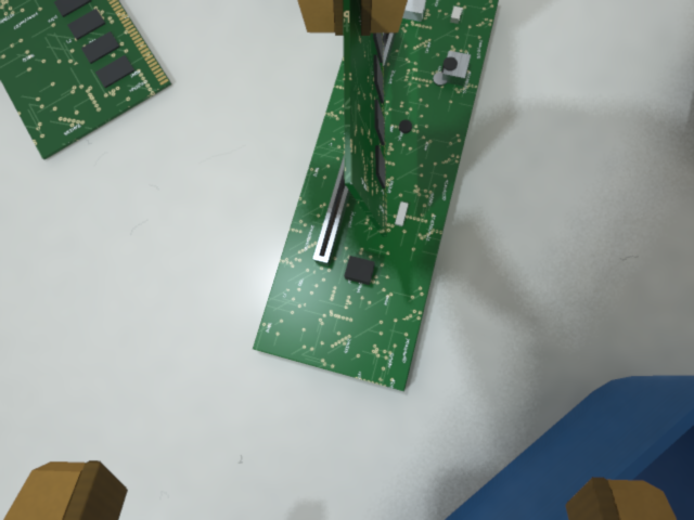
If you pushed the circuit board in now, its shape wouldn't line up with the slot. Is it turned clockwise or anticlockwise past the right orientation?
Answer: It's turned anticlockwise past it.
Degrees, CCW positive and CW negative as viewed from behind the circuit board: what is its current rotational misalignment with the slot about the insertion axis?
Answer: 15°
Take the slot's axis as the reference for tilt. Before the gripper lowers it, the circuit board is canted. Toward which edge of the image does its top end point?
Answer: Left
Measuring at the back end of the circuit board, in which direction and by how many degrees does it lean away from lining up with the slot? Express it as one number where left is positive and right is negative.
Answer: +8°
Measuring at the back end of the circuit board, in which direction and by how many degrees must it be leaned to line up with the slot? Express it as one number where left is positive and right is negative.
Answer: -8°
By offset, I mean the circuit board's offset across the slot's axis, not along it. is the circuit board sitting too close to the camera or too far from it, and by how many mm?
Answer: too far from the camera, 4.3 mm
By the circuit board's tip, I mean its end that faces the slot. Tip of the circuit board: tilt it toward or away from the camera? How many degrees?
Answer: Toward, 4°
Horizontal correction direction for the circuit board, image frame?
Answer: left
